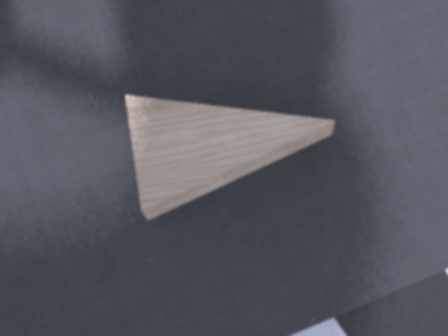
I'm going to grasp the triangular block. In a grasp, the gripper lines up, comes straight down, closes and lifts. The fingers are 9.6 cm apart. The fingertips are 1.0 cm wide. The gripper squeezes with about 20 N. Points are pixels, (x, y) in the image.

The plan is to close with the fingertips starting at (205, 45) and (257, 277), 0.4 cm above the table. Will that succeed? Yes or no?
Yes
